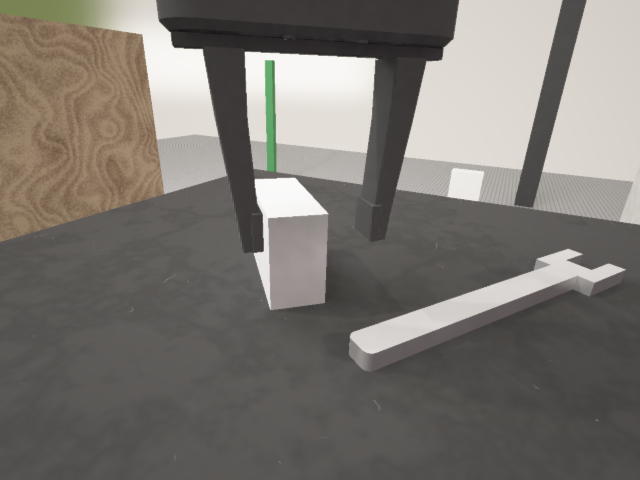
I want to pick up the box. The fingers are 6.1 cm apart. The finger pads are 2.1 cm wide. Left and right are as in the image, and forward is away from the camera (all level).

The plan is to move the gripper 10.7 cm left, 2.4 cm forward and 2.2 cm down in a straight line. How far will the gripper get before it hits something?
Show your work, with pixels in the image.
Path of the gripper's tip: [313, 238] to [152, 252]
Height above the table: 6.1 cm to 3.9 cm
After 2.5 cm, a finger hits the box at [324, 214].
Answer: About 2.5 cm
